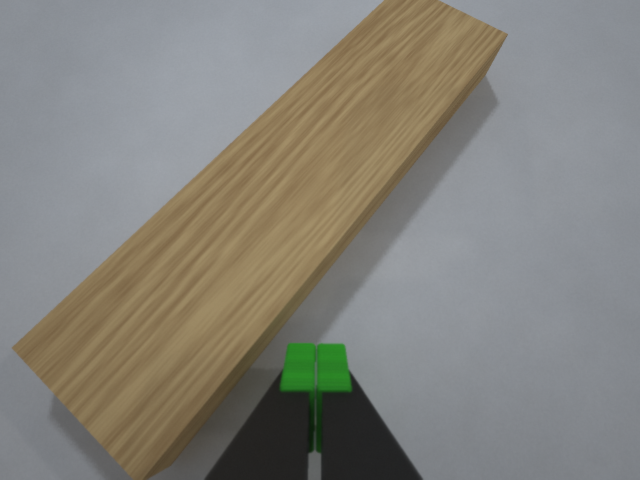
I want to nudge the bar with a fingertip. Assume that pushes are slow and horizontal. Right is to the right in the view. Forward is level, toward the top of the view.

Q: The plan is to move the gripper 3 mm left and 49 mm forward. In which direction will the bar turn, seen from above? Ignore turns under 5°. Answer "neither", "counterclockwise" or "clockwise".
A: clockwise

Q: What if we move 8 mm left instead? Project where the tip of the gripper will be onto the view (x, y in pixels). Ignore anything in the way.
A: (283, 370)

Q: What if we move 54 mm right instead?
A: (534, 370)

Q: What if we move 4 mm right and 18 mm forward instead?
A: (330, 296)
